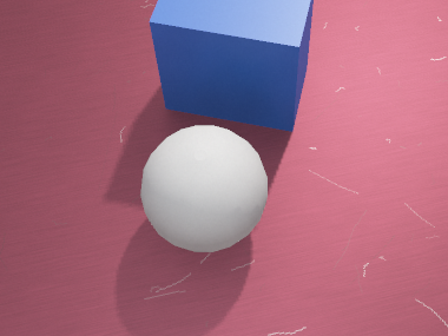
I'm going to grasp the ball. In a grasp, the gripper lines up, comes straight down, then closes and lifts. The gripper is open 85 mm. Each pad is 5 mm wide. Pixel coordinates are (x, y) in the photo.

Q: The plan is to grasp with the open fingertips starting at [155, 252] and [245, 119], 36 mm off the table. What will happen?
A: It's held firmly, and lifts cleanly.
